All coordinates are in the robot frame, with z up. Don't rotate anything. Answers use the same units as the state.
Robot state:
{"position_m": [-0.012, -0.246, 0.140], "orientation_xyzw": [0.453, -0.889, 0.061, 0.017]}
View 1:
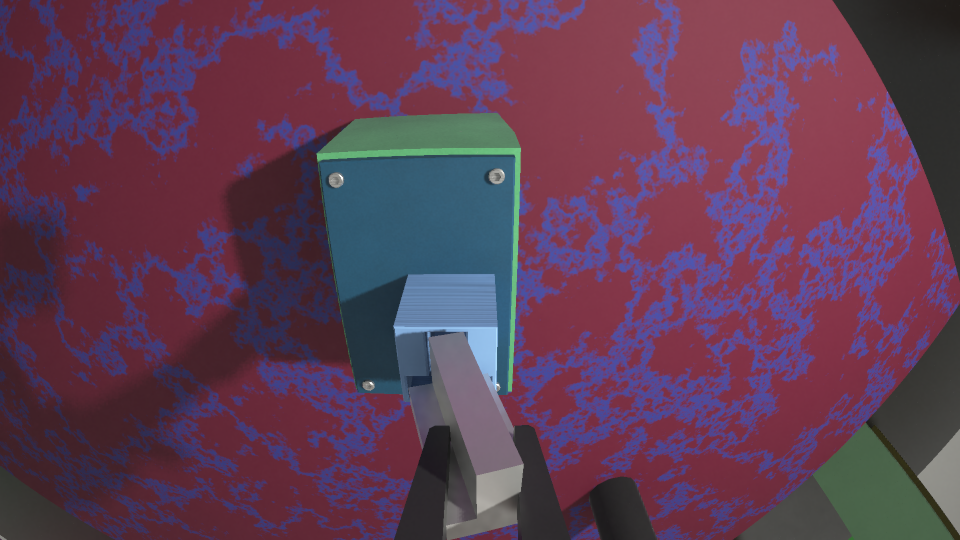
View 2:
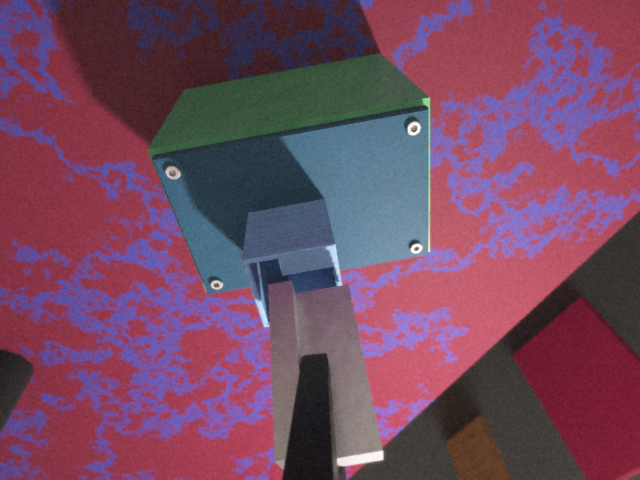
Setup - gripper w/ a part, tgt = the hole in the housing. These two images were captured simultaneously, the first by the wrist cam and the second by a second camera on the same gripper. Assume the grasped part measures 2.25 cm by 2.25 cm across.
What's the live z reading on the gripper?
0.140 m

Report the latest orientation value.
[0.453, -0.889, 0.061, 0.017]

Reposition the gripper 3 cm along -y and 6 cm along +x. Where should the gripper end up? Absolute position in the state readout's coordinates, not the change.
[0.048, -0.276, 0.140]
